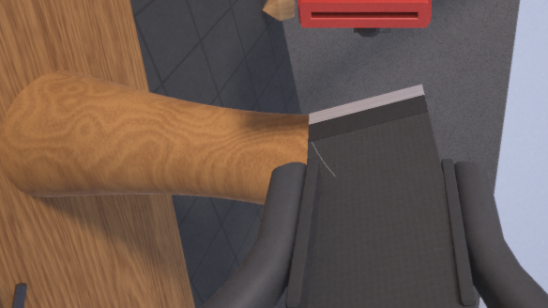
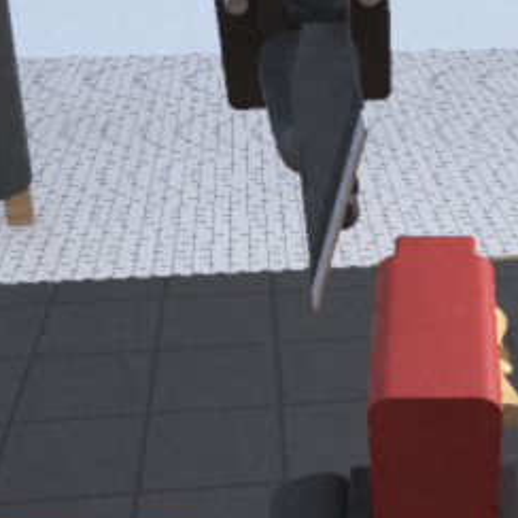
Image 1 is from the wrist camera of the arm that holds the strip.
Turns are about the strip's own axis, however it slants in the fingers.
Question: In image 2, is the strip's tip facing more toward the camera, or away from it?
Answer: toward
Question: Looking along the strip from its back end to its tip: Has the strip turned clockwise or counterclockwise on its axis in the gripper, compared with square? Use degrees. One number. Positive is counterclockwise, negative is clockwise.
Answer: 15
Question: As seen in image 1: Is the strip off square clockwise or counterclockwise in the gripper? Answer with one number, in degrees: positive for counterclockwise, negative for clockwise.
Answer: 15
